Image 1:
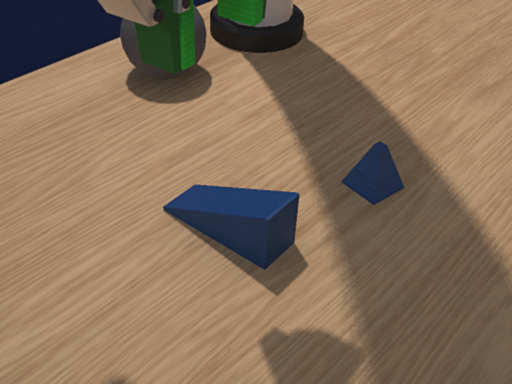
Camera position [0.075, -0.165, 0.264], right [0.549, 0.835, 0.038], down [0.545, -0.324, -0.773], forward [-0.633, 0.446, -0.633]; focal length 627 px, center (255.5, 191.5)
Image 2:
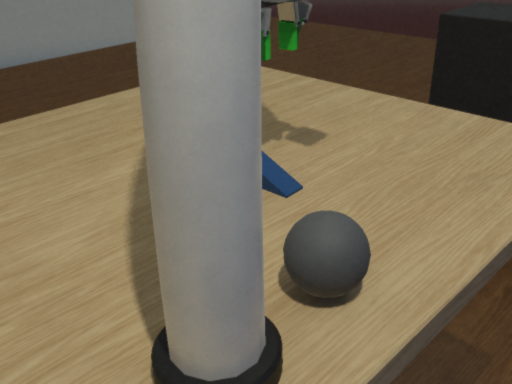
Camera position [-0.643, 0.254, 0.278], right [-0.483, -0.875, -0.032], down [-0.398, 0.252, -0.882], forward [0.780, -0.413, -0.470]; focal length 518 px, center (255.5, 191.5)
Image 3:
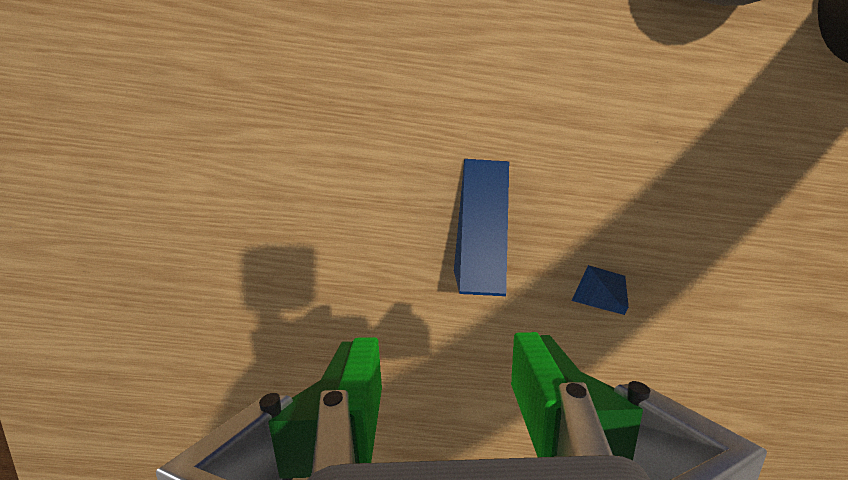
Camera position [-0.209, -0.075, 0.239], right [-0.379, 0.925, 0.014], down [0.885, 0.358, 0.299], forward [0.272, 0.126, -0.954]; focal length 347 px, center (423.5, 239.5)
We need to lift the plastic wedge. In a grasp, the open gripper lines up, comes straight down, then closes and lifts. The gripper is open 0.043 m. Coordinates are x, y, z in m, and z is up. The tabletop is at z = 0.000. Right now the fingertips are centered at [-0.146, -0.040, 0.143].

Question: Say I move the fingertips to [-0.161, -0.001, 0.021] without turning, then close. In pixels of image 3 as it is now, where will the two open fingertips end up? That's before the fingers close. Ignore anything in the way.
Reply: [462, 246] and [527, 244]

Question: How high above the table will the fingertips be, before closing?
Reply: 0.021 m

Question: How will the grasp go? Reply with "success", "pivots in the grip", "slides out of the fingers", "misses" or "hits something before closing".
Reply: hits something before closing
